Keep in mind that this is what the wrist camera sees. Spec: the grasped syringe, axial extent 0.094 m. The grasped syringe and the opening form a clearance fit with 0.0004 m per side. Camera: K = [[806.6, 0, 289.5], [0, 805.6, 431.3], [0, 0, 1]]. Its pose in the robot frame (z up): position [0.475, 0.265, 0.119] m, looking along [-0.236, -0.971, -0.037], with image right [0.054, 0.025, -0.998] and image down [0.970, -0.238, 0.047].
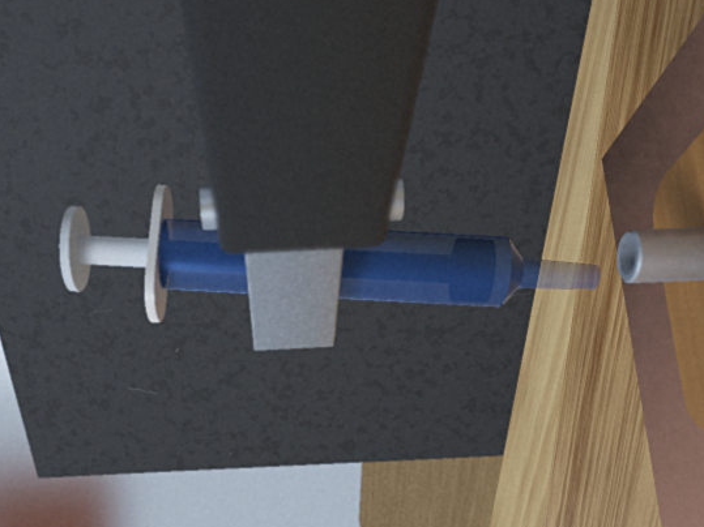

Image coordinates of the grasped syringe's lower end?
(595, 277)
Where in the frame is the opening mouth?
(627, 256)
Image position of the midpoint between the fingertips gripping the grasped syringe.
(289, 282)
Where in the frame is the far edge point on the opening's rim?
(619, 257)
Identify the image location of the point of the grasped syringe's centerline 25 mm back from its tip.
(455, 269)
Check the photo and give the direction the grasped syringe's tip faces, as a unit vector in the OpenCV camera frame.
[1.00, 0.06, -0.01]
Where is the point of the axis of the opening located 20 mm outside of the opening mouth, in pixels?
(511, 261)
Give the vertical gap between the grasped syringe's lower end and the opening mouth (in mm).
3.2
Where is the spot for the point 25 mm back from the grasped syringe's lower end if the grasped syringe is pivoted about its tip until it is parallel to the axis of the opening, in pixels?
(456, 282)
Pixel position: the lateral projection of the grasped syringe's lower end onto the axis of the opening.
(608, 257)
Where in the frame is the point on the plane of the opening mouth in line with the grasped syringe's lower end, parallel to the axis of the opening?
(613, 276)
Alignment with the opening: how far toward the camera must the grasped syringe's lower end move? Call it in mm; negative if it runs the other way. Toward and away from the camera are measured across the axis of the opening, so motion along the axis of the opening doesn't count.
5.1
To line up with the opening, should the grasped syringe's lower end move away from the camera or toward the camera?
Toward
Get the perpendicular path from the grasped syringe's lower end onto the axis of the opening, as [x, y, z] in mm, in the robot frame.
[-0.8, 6.0, 0.0]
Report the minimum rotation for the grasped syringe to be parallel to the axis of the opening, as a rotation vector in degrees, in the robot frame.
[-1, 6, 0]
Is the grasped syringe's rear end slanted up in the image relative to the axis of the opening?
Yes
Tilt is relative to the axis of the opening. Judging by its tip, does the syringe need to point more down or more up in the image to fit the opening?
up
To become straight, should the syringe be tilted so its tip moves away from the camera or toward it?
It should be tilted so its tip moves away from the camera.
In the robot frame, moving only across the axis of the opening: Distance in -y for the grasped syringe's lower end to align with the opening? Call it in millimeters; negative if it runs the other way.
-6.0
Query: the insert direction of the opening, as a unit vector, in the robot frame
[0.00, 0.00, -1.00]
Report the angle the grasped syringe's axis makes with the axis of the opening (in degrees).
6
